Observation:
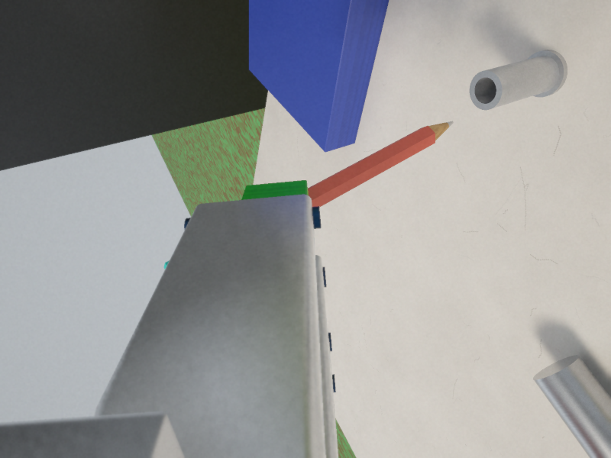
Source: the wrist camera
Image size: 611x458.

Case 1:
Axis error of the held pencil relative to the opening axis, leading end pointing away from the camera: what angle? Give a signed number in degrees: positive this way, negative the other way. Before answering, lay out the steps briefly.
Leading end at (452, 122)
50 mm back along its center line: (353, 175)
If it were straight, that would be at (350, 154)
The difference has a component of 4.7 px away from the camera
At about 1.56 px/mm, that's 4.7 / 1.56 = 3.0 mm
Its rear end leans asin(3.0 / 50) = 3° that way, so its leading end points toward the camera
Answer: -3
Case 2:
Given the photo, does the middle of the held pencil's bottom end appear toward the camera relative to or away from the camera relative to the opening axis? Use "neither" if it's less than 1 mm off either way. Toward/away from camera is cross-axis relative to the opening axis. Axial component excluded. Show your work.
Leading end at (452, 122), opening at (485, 90)
Gap along the axis ≈ 17.9 mm
Pushed straight in, it lands at (483, 112)
Its miss has a component of 6.3 px away from the camera
Scale that way ≈ 2.11 px/mm
Offset = 6.3 / 2.11 = 3.0 mm
Answer: Away
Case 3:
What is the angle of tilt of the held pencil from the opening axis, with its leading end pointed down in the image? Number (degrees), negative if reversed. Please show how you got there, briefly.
Leading end at (452, 122)
50 mm back along its center line: (353, 175)
If it were straight, that would be at (350, 154)
The difference has a component of 21.8 px down in the image
At about 2.85 px/mm, that's 21.8 / 2.85 = 7.6 mm
Its rear end leans asin(7.6 / 50) = 9° that way, so its leading end points up in the image
Answer: -9
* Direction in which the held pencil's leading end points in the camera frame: [0.82, -0.47, 0.32]
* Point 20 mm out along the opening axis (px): (449, 100)
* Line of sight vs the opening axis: 39°
